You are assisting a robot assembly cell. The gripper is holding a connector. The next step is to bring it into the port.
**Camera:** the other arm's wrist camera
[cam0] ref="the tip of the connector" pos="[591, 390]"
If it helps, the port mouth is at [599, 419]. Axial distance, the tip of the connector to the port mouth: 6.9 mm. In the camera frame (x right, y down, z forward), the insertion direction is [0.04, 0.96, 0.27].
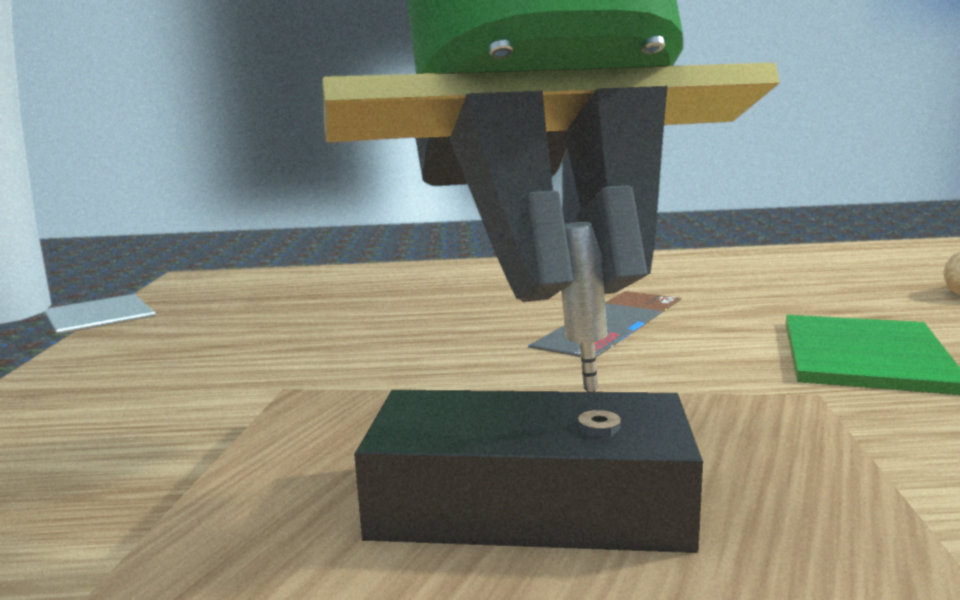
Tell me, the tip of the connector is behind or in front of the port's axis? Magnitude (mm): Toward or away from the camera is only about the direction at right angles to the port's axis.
Behind, 1.3 mm
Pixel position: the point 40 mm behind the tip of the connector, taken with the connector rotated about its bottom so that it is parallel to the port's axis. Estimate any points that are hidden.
[592, 224]
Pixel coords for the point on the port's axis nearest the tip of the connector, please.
[599, 392]
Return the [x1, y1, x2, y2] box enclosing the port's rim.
[591, 415, 607, 422]
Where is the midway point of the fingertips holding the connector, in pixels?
[581, 289]
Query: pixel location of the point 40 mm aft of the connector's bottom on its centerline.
[576, 226]
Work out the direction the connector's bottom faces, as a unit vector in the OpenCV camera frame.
[0.12, 0.95, 0.29]
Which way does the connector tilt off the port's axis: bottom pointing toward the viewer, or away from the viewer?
Away
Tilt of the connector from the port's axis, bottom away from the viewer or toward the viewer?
Away
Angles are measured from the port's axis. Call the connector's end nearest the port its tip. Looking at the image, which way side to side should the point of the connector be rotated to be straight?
Left
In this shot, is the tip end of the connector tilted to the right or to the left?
It's tilted to the right.
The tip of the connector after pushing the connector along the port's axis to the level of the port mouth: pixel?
[590, 416]
